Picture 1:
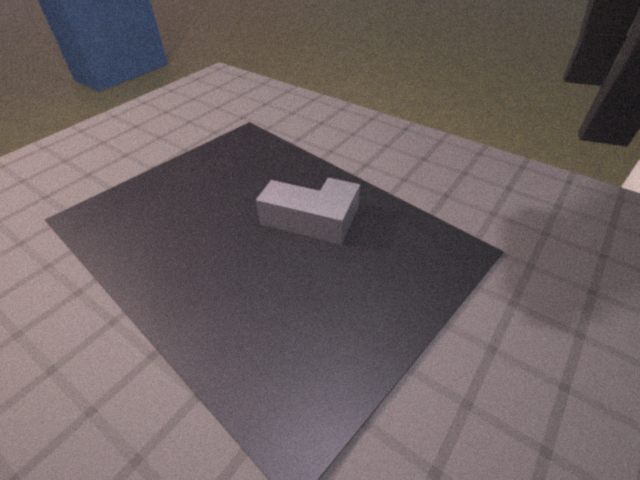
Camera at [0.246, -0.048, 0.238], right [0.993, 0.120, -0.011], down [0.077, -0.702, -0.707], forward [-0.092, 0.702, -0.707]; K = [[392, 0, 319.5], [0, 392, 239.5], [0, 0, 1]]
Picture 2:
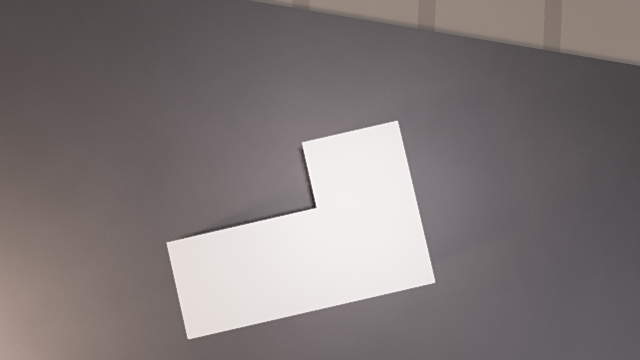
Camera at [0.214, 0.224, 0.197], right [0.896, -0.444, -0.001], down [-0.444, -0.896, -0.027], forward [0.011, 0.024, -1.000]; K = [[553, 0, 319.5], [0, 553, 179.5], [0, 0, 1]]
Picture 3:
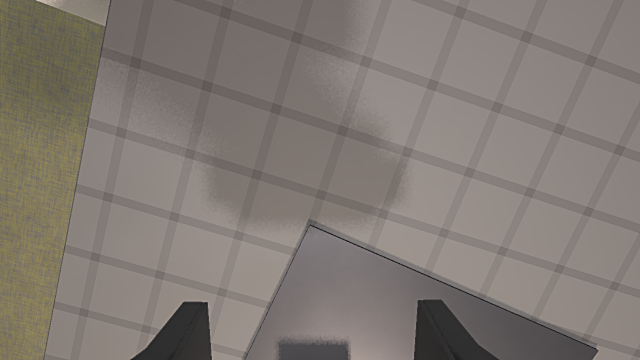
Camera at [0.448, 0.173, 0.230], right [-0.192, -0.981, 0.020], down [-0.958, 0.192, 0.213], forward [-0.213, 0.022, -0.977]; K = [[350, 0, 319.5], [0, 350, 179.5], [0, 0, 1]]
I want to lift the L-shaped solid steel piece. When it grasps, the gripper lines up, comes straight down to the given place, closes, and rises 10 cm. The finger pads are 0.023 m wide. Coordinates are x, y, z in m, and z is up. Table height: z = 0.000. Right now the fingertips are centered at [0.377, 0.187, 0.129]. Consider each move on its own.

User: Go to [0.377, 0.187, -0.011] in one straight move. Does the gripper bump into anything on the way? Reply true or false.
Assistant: true

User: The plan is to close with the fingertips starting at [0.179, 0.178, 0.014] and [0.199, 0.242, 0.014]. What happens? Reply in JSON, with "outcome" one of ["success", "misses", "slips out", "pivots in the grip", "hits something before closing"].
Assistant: {"outcome": "success"}

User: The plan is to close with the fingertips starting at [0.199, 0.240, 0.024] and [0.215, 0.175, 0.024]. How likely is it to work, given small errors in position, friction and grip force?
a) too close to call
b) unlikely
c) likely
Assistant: a

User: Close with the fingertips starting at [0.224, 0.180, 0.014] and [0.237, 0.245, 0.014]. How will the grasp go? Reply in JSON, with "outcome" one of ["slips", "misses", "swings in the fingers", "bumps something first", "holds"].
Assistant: {"outcome": "holds"}

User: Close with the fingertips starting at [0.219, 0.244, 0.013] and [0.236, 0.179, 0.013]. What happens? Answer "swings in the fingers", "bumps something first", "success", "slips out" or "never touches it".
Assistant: success
